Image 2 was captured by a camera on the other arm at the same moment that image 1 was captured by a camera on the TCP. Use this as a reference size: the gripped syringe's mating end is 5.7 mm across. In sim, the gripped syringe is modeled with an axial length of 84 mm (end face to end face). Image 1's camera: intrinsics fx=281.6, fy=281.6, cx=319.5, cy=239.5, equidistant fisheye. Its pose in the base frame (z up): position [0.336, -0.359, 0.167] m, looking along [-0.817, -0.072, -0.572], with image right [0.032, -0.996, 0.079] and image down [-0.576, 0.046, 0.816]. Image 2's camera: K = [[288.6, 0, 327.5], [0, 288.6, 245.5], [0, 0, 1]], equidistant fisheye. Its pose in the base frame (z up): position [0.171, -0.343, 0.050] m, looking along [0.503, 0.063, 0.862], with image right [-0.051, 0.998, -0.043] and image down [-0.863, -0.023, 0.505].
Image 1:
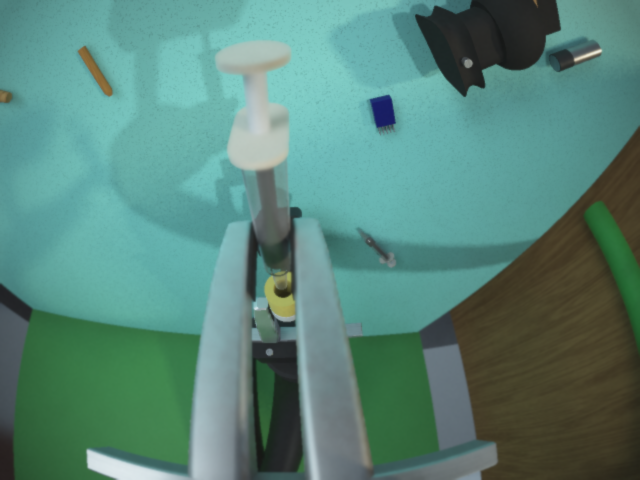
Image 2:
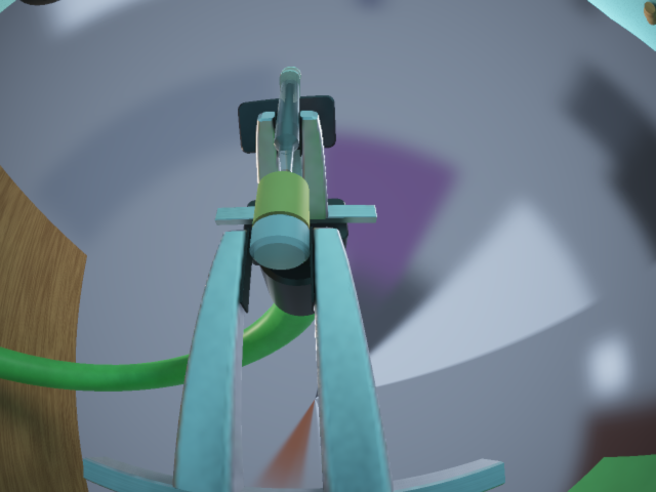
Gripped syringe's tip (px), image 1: (281, 284)
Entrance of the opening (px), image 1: (283, 288)
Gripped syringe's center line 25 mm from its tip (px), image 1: (276, 251)
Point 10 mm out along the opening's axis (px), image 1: (281, 278)
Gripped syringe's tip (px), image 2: (285, 174)
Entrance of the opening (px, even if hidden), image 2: (283, 190)
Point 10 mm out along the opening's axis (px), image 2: (284, 168)
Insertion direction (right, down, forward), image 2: [0.05, 0.84, -0.55]
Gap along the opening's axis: 0.98 cm
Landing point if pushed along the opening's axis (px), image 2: (283, 195)
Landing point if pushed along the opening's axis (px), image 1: (283, 293)
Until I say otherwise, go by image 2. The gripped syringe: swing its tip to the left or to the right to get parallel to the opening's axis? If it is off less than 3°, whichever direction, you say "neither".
neither
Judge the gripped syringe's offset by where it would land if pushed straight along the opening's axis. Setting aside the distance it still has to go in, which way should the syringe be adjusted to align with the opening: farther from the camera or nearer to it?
Nearer
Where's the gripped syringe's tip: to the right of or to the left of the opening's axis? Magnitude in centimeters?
0.03 cm right
